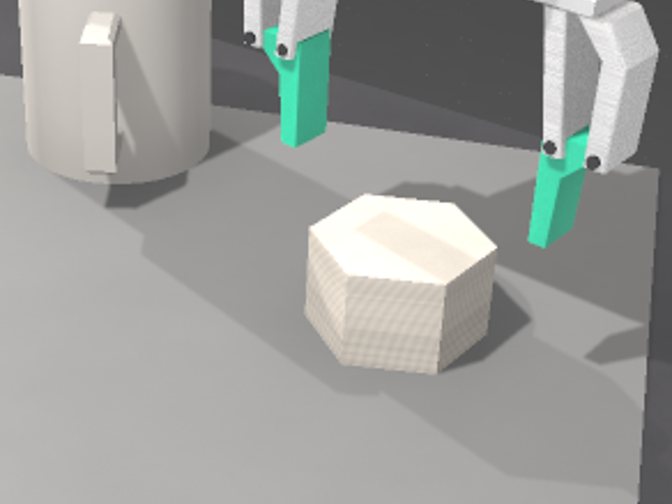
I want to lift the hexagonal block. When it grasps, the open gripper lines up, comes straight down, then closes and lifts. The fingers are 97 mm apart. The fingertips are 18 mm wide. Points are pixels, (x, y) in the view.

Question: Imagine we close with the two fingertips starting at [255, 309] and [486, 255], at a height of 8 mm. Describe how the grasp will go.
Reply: It's held firmly, and lifts cleanly.
